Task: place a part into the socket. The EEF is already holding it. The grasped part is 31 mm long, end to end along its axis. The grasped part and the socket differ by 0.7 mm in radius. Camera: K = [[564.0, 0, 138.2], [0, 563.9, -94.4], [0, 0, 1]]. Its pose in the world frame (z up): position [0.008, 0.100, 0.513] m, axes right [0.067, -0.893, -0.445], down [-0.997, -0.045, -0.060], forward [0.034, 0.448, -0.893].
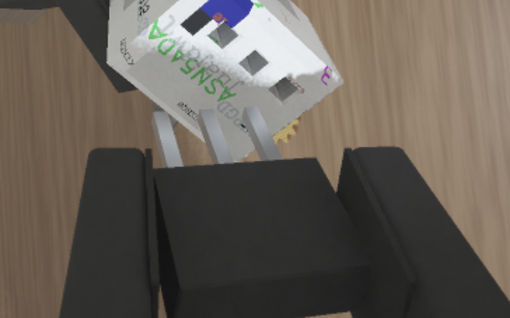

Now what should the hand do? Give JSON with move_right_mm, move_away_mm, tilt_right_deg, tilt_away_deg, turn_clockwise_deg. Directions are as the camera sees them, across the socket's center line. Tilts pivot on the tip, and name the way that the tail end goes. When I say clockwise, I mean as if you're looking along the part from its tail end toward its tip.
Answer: {"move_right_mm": 10.3, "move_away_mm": -4.2, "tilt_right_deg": -7, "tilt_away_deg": -7, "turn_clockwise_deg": 39}

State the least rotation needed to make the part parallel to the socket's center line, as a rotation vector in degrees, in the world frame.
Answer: [-8, 5, -1]

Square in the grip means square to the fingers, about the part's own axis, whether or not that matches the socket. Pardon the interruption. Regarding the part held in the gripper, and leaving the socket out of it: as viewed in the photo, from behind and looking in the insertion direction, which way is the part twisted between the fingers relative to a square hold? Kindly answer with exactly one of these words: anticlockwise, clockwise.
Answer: clockwise

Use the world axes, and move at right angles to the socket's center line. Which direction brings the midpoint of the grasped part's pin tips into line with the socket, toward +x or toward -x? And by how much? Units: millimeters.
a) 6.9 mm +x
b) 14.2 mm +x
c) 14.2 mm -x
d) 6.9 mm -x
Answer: a
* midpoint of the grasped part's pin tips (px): (205, 114)
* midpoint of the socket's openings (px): (254, 64)
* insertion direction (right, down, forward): [-0.02, -0.35, 0.94]
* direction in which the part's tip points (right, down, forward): [-0.17, -0.41, 0.89]
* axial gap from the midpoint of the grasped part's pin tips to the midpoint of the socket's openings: 4.3 mm
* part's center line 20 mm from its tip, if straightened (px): (224, 216)
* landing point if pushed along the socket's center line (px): (201, 97)
